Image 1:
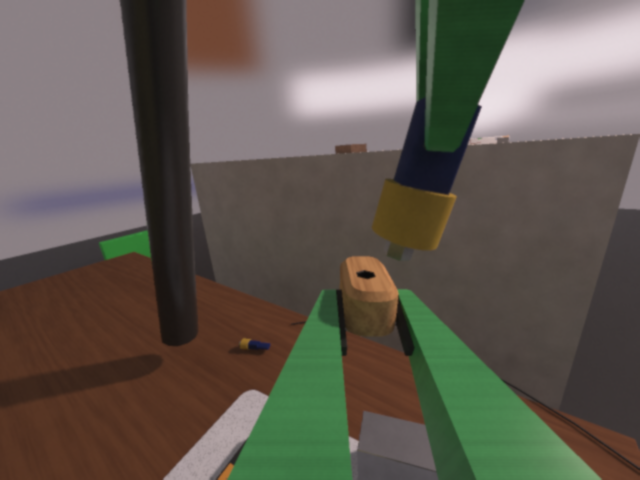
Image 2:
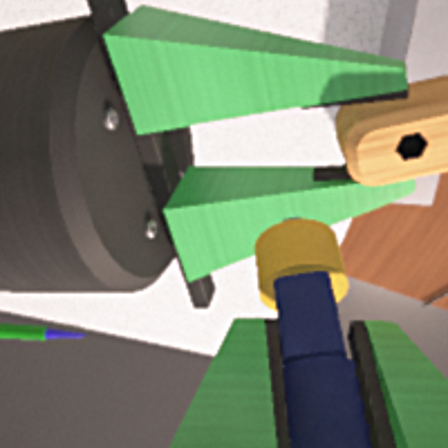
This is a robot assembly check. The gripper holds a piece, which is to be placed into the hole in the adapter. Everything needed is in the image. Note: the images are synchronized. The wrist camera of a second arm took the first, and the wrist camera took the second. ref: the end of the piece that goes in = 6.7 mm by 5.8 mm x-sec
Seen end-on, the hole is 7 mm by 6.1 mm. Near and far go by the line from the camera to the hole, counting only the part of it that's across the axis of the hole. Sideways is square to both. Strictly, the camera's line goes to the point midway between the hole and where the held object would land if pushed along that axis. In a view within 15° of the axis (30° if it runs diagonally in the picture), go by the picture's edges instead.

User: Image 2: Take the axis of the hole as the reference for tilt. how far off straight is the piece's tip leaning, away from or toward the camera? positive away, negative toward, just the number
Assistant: -11°
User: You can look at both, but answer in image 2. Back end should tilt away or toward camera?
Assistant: toward
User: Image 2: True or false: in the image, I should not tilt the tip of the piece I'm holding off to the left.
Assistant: False
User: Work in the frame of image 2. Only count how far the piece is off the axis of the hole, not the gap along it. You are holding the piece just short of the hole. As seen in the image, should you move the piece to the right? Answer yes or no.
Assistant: Yes
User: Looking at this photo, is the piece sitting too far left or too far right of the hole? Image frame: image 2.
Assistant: It's sitting too far left.
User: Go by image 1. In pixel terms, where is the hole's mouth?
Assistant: [365, 274]
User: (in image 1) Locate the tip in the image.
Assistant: [396, 255]
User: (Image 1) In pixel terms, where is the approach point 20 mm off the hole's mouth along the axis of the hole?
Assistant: [369, 222]
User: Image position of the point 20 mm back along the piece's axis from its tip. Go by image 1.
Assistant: [424, 170]
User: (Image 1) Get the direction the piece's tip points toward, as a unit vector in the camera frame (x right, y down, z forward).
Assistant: [-0.20, 0.92, 0.35]
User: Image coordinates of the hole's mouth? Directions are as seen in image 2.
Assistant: [411, 146]
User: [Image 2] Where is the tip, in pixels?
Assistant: [292, 226]
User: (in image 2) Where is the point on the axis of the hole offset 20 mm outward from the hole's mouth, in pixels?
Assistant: [440, 191]
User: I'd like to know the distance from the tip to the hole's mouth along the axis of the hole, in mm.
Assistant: 20 mm
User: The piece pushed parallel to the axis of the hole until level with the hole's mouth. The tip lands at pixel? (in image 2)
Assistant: [282, 178]
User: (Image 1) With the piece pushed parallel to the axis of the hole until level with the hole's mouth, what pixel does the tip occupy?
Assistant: [389, 326]
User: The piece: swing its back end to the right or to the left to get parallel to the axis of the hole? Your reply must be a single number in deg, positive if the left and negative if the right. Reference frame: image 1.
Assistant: 11
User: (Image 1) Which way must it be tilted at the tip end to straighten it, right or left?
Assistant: right
